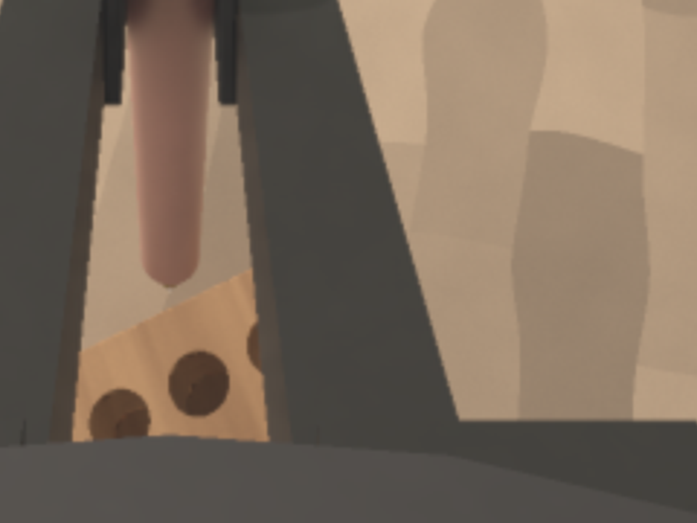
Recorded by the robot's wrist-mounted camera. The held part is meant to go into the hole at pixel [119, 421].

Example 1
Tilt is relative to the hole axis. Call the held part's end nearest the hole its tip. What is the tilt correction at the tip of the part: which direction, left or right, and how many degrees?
Right, 12°
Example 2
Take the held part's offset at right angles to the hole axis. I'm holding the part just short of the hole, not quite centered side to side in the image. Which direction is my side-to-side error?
Rightward.
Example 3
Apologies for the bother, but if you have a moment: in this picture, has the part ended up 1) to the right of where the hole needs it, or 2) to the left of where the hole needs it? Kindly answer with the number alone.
1
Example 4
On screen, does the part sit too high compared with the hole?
Yes
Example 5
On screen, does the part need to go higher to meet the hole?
No
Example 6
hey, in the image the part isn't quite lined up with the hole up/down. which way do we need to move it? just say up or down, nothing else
down
